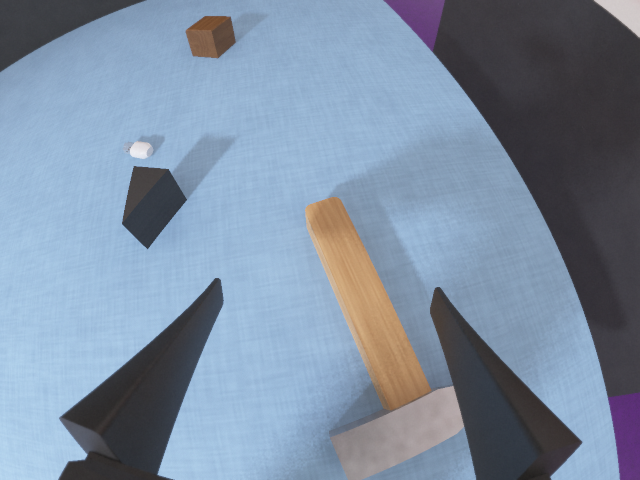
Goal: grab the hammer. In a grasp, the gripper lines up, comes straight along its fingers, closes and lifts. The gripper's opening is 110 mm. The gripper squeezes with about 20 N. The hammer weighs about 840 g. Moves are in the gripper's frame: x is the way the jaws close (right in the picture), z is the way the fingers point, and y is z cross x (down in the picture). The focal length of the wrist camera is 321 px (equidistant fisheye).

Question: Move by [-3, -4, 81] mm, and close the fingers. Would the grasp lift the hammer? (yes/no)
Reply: no

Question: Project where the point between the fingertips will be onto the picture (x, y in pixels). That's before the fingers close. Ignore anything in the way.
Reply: [326, 230]

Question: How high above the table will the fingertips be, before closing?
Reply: 20 mm

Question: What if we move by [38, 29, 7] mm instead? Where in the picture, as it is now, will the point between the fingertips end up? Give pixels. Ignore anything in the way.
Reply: [392, 333]

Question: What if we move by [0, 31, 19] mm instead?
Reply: [326, 321]

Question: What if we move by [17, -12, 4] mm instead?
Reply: [363, 273]
